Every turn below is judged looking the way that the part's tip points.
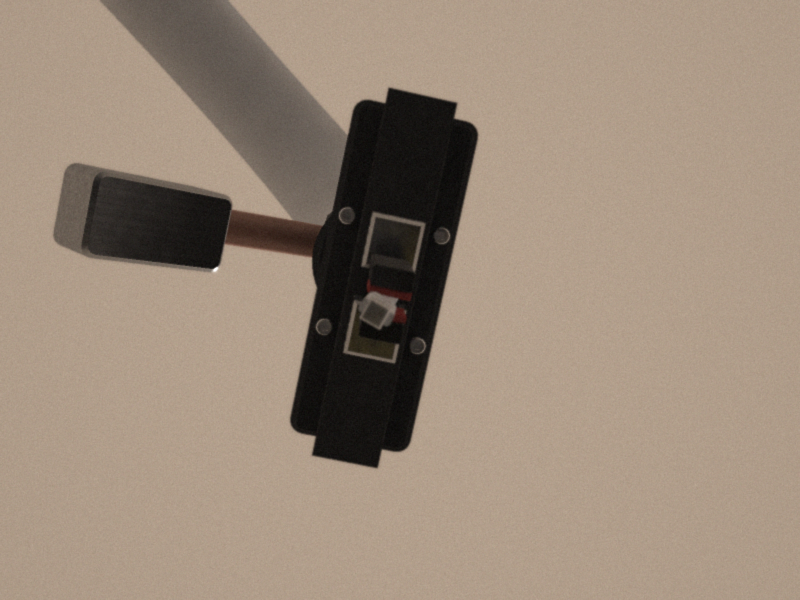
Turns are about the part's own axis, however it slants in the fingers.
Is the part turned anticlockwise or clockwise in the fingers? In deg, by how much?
17.5° anticlockwise
